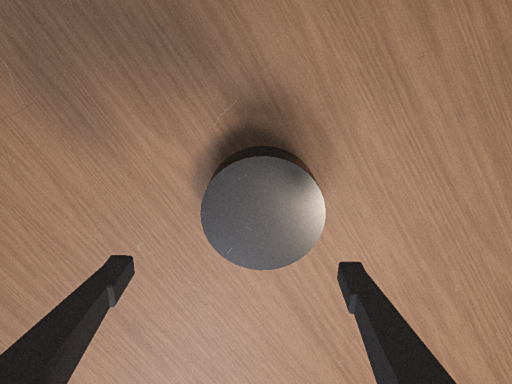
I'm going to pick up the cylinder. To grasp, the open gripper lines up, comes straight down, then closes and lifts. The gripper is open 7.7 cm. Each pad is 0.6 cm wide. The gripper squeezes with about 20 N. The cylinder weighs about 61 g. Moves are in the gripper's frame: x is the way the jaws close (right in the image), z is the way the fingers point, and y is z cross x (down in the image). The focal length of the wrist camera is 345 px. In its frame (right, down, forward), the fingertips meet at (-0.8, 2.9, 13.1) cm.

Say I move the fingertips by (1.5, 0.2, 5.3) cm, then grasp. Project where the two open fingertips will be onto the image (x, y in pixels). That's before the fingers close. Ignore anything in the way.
(198, 212) and (345, 216)

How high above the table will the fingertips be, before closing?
1.4 cm

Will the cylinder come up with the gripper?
Yes

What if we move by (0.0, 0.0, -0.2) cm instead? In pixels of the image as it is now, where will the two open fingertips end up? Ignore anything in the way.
(132, 268) and (338, 273)

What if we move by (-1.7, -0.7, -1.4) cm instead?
(68, 269) and (298, 275)
